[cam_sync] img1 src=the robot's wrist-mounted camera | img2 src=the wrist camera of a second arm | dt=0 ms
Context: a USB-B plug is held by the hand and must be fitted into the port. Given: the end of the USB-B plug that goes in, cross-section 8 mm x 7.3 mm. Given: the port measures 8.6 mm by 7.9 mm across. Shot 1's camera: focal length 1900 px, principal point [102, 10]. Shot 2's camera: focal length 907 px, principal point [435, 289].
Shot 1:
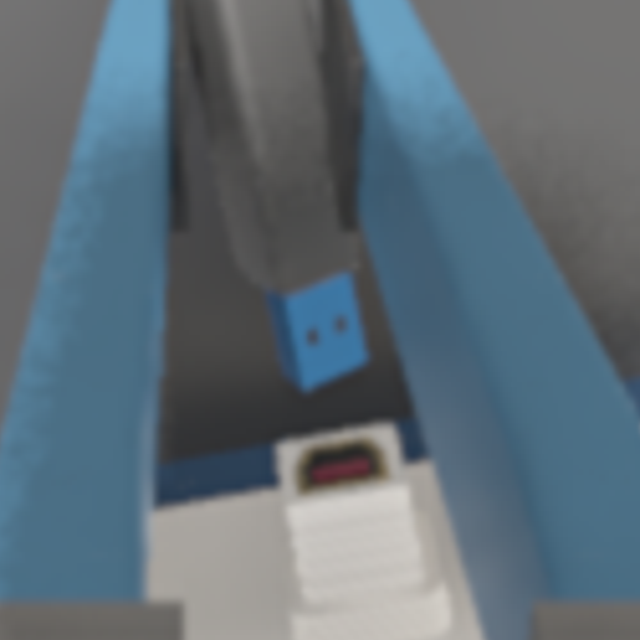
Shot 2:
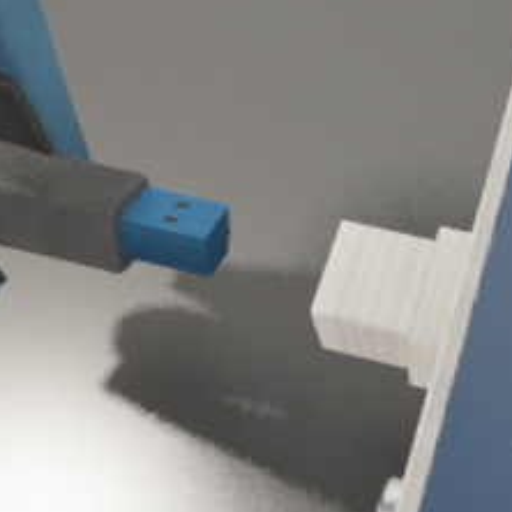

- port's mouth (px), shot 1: [340, 464]
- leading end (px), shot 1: [319, 365]
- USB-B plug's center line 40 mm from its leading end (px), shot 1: [248, 24]
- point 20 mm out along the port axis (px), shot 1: [307, 308]
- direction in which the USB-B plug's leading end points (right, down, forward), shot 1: [0.22, 0.93, 0.30]
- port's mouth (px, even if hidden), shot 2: [332, 285]
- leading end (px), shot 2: [218, 244]
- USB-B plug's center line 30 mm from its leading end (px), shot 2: [12, 196]
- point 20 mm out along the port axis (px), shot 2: [194, 252]
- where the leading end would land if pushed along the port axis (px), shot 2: [329, 270]
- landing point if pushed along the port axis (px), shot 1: [344, 486]
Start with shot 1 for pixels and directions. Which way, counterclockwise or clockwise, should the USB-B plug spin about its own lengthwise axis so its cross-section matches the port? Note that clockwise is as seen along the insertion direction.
clockwise
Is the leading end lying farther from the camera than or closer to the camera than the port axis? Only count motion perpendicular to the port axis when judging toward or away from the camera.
closer
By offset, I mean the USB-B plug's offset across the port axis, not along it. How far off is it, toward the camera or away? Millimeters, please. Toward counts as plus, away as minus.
+5 mm
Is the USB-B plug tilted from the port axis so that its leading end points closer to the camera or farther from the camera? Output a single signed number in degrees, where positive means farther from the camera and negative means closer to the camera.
0
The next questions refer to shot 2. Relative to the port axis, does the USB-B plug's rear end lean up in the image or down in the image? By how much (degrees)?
0°
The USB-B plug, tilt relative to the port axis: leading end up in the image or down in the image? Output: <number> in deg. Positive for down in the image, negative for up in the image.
0
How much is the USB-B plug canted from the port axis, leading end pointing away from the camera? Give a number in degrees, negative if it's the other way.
0
